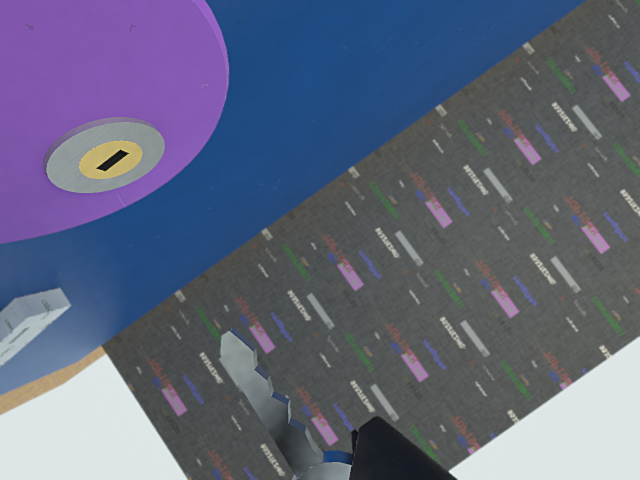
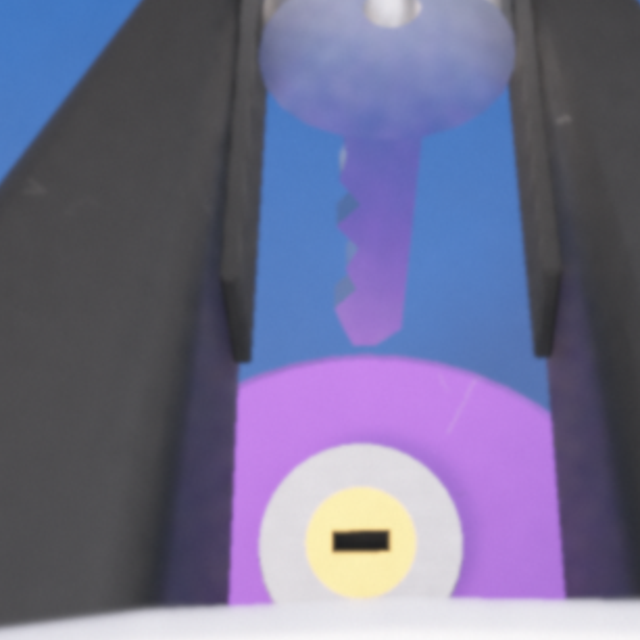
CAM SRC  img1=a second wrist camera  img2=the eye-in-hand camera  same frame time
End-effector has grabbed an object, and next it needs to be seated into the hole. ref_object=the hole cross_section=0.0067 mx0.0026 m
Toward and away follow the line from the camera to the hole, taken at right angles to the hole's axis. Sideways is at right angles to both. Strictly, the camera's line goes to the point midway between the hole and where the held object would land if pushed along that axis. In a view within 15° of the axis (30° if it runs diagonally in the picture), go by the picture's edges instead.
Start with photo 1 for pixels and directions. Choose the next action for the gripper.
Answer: It's lined up and straight, so slide it straight in.
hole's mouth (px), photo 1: [112, 160]
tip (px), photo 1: [227, 331]
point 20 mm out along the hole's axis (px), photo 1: [163, 236]
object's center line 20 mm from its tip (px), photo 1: [279, 415]
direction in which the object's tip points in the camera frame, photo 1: [-0.55, -0.83, 0.05]
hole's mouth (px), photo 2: [360, 541]
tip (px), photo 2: [364, 333]
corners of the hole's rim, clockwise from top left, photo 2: [331, 530], [390, 529], [391, 552], [331, 553]
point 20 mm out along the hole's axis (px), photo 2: [361, 457]
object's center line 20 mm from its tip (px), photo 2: [374, 205]
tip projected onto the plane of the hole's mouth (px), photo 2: [361, 542]
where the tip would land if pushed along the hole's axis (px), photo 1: [111, 160]
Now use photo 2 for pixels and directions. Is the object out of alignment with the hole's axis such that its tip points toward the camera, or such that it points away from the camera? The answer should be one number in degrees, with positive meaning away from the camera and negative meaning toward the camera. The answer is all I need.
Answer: 0
